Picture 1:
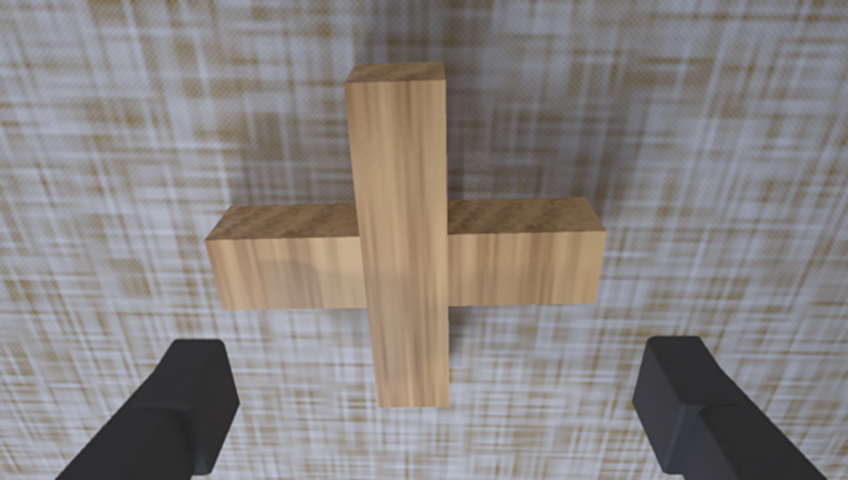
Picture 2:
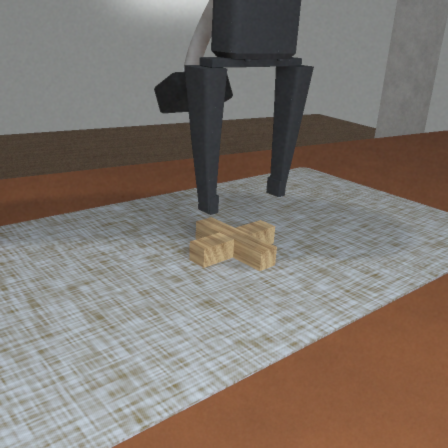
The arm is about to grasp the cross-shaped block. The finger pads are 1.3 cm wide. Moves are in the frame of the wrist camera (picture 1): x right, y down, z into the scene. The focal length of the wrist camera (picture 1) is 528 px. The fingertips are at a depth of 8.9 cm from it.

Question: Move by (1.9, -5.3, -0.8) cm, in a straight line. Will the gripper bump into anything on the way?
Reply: No.
